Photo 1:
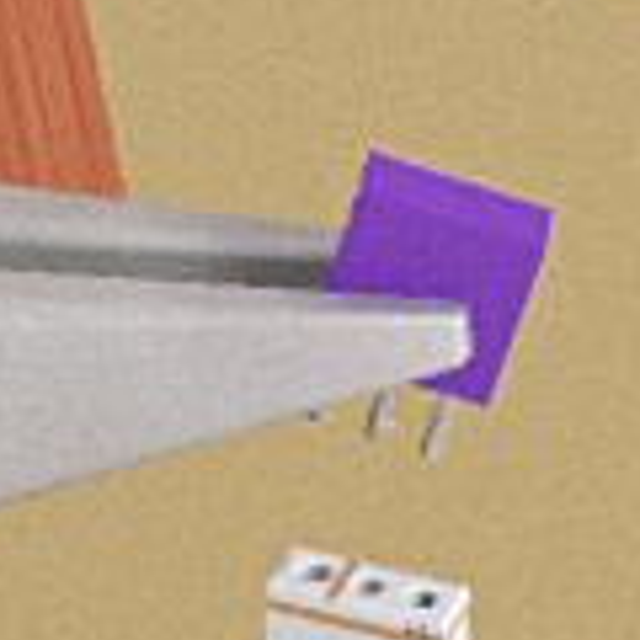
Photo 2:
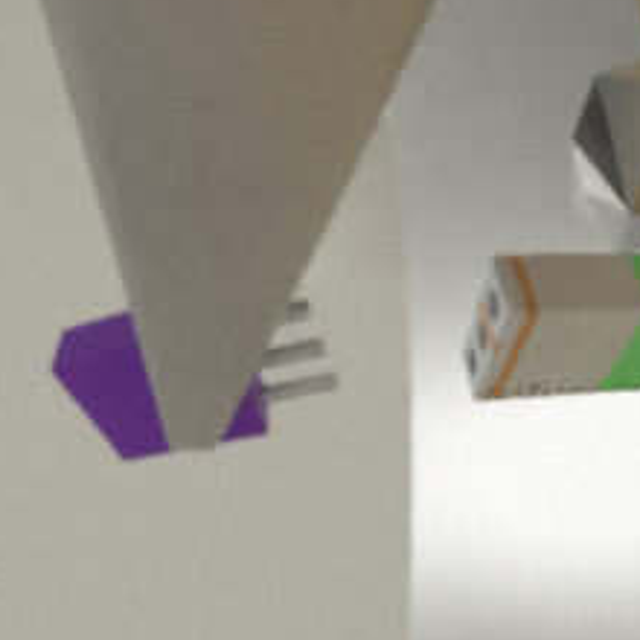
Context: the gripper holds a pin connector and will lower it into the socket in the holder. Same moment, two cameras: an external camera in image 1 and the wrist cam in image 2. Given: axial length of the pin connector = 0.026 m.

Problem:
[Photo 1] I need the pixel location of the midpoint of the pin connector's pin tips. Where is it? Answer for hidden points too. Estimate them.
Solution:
(374, 434)
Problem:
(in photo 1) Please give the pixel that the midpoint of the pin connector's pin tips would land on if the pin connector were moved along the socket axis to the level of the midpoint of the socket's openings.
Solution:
(369, 585)
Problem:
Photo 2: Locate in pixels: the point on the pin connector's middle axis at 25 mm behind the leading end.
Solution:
(102, 396)
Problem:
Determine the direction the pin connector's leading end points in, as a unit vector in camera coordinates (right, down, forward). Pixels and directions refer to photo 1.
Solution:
[-0.34, 0.70, 0.63]
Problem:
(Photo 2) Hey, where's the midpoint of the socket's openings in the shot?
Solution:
(481, 334)
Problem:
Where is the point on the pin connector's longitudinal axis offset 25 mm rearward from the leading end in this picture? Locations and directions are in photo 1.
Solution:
(454, 210)
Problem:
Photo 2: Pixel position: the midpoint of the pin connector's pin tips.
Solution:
(324, 345)
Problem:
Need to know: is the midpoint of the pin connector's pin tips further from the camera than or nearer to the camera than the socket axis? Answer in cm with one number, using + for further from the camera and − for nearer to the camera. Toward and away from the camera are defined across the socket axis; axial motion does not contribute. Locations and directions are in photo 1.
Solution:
0.0
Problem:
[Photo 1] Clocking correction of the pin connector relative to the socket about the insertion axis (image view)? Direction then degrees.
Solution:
CW 14 deg
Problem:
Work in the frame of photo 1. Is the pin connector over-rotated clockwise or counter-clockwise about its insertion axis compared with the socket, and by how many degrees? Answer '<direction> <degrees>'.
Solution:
counter-clockwise 14
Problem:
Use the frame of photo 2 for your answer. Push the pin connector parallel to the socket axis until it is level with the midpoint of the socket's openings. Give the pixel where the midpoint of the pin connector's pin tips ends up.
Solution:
(480, 334)
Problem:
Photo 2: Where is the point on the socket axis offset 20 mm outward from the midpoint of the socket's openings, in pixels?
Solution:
(284, 348)
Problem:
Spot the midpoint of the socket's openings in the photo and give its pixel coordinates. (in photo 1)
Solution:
(367, 584)
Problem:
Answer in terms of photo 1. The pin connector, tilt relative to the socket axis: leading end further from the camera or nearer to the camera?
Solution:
Further
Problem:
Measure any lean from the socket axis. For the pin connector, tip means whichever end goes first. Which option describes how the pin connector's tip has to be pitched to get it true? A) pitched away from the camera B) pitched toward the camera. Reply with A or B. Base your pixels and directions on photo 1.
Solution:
B
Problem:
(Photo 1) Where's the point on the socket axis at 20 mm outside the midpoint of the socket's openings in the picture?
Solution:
(374, 394)
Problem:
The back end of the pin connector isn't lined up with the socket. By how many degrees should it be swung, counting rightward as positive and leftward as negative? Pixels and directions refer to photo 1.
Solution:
-14°
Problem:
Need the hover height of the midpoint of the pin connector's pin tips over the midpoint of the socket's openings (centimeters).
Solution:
1.6 cm
